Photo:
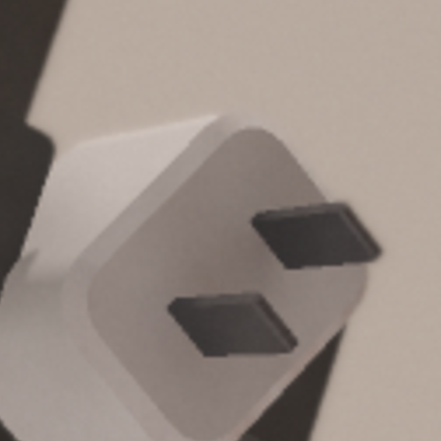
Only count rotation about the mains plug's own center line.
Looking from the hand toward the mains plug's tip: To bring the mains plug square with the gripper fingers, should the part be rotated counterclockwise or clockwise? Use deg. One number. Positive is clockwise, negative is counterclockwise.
25.2
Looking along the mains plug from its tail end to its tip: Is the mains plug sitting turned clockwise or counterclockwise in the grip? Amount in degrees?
25.2° counterclockwise
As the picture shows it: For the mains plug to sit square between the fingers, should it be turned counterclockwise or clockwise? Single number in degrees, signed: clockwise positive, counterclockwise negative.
-25.2
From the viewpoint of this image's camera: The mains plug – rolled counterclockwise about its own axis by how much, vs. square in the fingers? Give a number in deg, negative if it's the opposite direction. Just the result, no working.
-25.2
